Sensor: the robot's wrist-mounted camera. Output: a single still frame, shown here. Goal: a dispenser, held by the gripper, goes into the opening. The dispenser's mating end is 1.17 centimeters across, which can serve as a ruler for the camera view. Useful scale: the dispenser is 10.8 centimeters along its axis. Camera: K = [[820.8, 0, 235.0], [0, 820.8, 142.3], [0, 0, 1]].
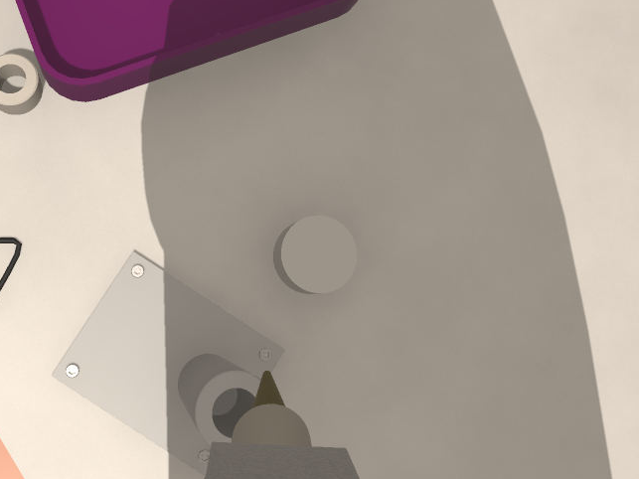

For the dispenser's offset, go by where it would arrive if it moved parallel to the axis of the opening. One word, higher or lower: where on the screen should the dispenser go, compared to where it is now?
lower

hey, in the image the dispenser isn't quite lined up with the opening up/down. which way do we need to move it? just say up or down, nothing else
down

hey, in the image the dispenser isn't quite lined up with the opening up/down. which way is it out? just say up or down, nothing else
up

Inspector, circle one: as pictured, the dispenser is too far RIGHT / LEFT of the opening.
Right

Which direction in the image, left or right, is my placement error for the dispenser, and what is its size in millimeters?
Right, 8 mm

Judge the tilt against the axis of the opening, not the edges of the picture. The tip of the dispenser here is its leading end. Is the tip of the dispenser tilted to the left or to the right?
The tip is tilted to the right.

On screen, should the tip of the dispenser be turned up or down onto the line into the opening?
down
